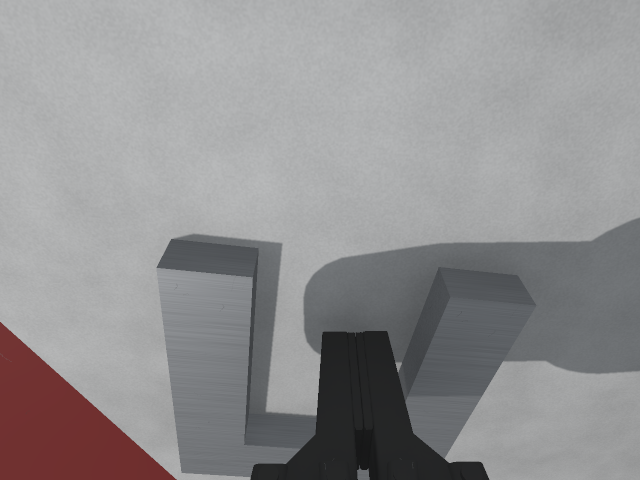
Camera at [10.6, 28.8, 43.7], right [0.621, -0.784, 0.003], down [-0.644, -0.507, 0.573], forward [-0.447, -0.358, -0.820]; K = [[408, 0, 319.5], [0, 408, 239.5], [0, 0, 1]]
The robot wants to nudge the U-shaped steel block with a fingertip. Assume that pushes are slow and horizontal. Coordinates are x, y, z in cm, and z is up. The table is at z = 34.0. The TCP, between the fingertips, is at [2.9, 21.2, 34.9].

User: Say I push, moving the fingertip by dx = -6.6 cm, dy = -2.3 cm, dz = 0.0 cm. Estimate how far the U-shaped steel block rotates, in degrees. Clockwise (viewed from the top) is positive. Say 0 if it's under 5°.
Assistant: 0
